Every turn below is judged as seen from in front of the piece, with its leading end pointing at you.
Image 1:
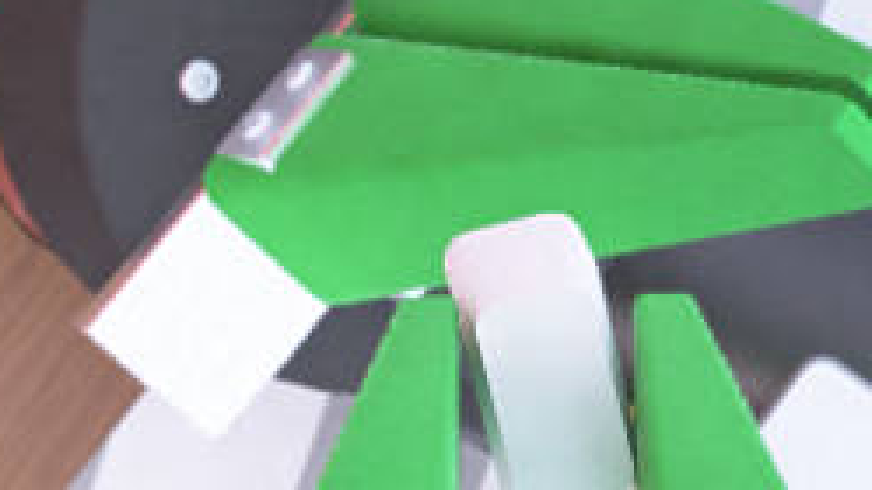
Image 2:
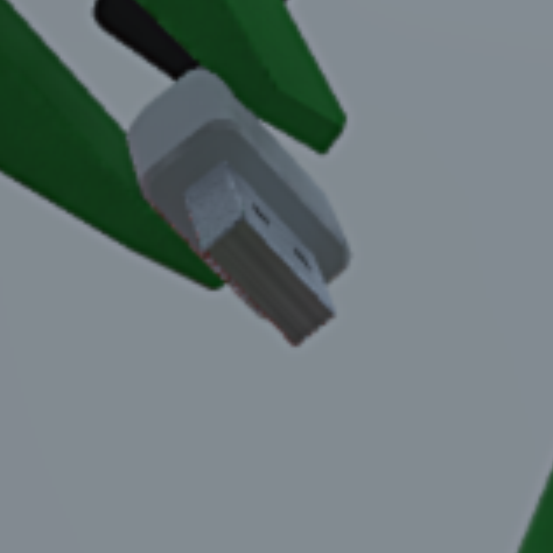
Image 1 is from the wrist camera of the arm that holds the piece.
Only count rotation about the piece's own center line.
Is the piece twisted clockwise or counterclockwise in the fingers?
clockwise
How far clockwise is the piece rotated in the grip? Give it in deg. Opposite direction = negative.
13
